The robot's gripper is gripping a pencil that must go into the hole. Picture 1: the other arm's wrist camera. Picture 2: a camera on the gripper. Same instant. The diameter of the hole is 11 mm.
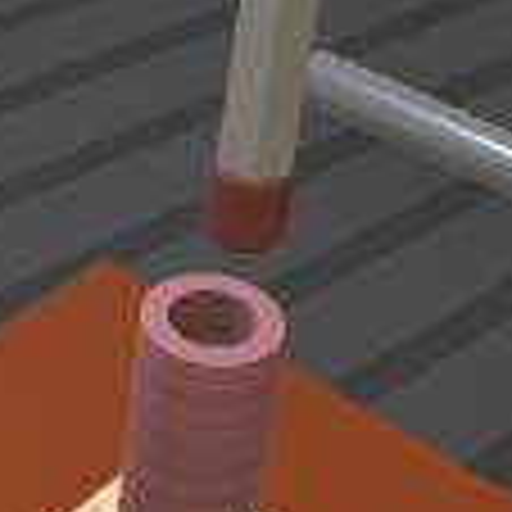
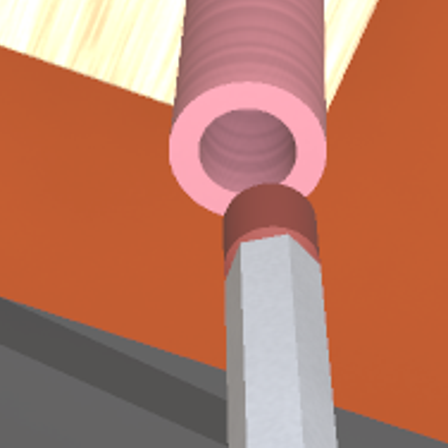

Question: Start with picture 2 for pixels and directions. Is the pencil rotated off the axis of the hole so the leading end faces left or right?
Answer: Left

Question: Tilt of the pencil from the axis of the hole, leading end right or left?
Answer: Left

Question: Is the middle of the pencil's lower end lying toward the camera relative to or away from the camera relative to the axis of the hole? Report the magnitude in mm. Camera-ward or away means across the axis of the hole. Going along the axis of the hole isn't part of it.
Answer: 1.6 mm away

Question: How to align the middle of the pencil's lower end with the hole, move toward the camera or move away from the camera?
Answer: Toward

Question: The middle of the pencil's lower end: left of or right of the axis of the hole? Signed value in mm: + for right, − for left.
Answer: 2.7
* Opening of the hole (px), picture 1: (212, 318)
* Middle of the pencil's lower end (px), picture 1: (242, 235)
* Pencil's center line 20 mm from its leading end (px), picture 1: (265, 88)
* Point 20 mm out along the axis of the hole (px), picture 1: (231, 180)
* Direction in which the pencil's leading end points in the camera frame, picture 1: [-0.12, 0.90, 0.43]
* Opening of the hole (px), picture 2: (247, 151)
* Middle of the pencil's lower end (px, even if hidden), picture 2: (269, 218)
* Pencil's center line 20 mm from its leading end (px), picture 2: (275, 327)
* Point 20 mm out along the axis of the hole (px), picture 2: (242, 250)
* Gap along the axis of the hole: 11.1 mm
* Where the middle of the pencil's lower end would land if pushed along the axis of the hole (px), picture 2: (271, 165)
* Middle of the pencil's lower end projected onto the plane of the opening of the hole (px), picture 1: (232, 309)
